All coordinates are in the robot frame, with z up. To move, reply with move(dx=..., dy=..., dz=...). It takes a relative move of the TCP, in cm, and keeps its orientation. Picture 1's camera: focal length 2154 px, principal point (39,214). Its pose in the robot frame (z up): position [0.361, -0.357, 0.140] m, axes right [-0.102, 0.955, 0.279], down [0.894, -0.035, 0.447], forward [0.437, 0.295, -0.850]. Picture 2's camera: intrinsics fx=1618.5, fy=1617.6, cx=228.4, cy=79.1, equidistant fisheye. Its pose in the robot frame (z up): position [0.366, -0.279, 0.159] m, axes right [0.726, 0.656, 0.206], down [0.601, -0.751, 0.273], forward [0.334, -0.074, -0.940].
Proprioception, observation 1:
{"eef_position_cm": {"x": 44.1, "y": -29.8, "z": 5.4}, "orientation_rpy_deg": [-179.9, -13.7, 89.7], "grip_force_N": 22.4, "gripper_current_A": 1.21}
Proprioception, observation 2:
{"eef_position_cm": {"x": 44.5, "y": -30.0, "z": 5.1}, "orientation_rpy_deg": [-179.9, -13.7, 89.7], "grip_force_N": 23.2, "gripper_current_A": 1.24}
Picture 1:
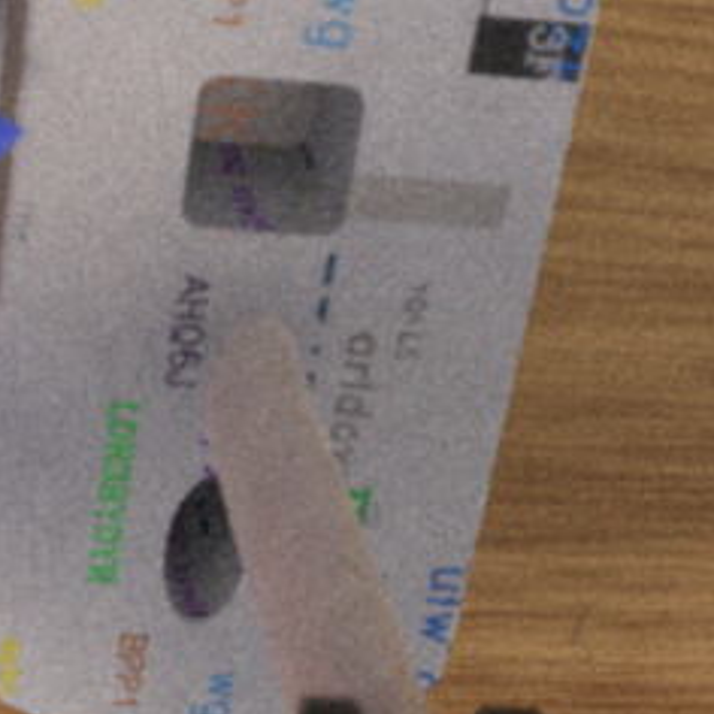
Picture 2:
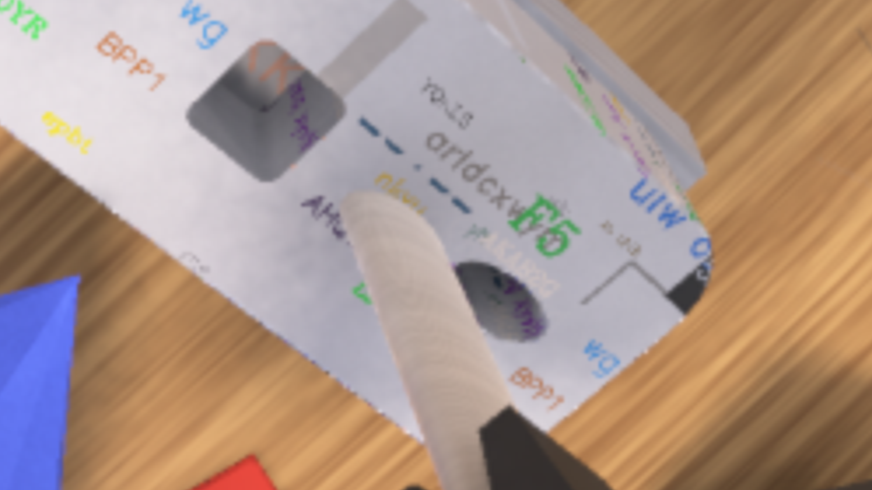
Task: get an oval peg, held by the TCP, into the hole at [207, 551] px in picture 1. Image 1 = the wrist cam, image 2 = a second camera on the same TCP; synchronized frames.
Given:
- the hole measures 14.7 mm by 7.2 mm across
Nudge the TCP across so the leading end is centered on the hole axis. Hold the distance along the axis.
move(dx=1.9, dy=0.0, dz=0.0)
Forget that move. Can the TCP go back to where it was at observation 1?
move(dx=-0.4, dy=0.2, dz=0.3)
